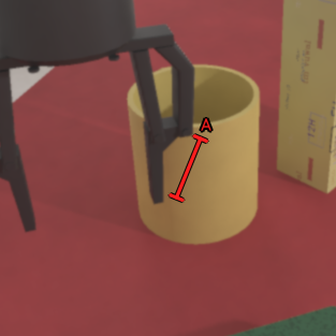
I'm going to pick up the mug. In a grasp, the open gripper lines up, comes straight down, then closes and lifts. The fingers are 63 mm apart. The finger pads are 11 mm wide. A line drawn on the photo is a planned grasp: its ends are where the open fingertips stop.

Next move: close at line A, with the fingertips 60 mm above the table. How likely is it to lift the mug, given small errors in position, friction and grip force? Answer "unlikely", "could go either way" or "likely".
likely
